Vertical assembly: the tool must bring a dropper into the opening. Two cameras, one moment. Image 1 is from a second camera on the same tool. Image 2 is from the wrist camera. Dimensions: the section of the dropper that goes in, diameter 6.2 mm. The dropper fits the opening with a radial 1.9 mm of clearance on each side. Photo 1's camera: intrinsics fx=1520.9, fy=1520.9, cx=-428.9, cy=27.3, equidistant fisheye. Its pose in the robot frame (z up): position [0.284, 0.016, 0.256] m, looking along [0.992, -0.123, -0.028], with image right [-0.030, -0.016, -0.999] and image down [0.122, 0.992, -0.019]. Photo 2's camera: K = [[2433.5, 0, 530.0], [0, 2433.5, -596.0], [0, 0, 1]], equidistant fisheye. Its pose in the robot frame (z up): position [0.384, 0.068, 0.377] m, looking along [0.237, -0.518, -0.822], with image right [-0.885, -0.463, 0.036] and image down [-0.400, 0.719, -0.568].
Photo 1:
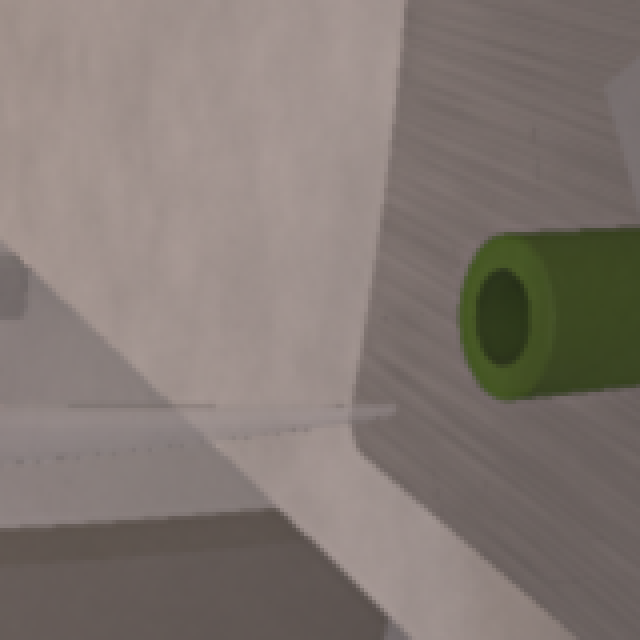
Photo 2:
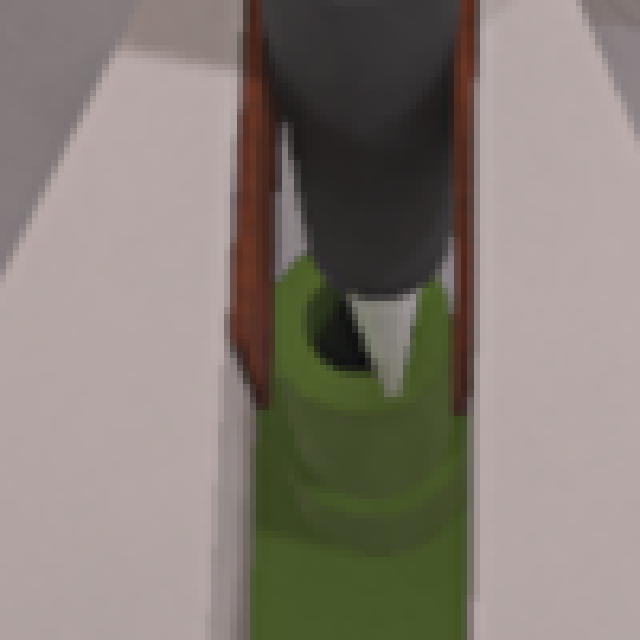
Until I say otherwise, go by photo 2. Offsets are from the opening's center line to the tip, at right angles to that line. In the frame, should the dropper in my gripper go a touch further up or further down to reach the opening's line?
up
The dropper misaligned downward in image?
Yes
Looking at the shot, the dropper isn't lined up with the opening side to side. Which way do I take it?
Left
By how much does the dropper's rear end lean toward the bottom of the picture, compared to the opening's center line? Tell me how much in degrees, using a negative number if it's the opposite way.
0
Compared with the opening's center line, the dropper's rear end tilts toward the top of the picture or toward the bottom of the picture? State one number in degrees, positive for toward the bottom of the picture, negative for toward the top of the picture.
0
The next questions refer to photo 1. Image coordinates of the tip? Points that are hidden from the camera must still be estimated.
(392, 410)
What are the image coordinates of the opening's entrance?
(502, 317)
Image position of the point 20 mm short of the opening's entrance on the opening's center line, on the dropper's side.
(338, 328)
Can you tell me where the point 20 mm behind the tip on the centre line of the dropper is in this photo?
(200, 424)
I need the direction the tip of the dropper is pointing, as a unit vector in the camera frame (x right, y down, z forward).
[1.00, 0.02, 0.03]
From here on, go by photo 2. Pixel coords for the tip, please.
(391, 388)
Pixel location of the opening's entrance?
(359, 322)
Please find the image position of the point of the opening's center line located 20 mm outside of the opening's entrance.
(352, 268)
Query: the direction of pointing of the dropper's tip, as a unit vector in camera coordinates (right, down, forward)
[-0.04, 0.57, 0.82]
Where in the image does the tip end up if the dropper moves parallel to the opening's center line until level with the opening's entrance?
(395, 428)
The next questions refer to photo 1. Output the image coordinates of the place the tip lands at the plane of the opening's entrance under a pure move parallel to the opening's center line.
(544, 395)
